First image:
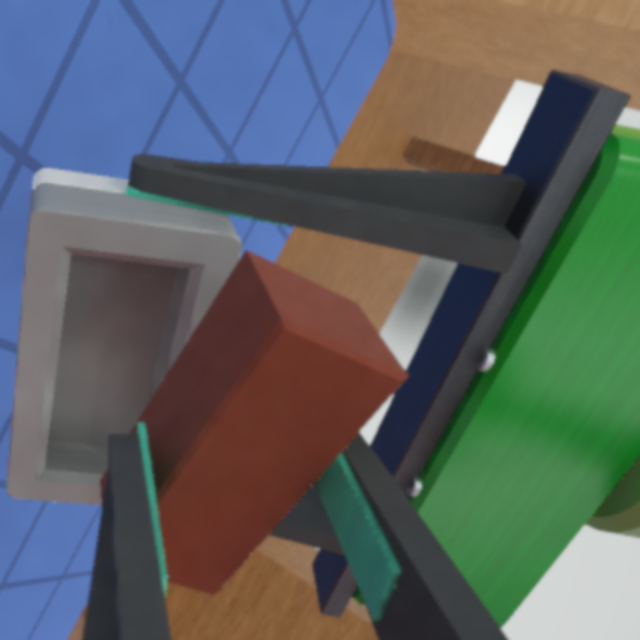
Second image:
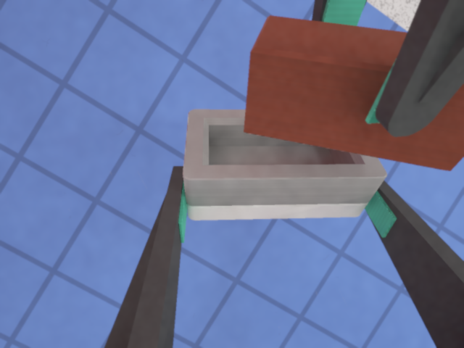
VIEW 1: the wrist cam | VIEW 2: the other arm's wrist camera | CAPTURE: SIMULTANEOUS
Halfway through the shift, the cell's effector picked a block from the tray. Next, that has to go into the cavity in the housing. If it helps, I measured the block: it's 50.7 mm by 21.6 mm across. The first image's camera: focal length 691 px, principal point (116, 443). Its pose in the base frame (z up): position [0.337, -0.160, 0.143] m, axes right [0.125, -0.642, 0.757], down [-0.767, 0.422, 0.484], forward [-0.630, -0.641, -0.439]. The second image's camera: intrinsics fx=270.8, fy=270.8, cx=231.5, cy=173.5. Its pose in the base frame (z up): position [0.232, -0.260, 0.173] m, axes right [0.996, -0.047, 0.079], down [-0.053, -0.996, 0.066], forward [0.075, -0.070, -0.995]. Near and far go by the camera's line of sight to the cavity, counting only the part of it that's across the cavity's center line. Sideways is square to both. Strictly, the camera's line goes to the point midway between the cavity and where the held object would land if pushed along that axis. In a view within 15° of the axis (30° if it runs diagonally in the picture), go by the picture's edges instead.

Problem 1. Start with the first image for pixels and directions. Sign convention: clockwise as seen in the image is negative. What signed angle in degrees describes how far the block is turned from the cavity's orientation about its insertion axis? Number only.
-18
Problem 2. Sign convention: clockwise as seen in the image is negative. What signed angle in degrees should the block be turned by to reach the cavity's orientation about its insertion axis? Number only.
18
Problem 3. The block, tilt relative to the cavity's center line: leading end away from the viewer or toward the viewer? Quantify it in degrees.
toward, 1 degree
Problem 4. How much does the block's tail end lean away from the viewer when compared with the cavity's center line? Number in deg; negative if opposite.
+1
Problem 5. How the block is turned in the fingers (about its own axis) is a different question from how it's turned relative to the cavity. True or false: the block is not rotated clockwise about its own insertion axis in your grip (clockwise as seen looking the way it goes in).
False
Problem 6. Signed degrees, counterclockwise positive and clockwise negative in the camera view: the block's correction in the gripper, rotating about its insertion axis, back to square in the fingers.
25°
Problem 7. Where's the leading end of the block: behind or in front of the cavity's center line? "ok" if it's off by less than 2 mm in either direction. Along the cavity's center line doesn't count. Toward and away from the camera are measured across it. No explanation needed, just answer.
in front
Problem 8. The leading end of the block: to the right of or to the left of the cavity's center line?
right
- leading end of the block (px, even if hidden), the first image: (217, 396)
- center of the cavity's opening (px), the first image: (110, 384)
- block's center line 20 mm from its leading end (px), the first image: (240, 470)
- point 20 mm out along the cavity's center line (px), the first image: (116, 445)
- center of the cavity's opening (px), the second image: (278, 139)
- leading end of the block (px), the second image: (339, 127)
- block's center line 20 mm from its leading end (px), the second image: (369, 56)
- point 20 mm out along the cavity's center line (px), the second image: (290, 89)
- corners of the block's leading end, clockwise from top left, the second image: (260, 94), (425, 122), (443, 170), (247, 133)
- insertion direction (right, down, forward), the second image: [-0.05, 0.68, 0.73]
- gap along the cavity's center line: 18.0 mm
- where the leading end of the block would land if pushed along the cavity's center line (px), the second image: (321, 171)
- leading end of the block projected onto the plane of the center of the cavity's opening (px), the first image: (201, 344)
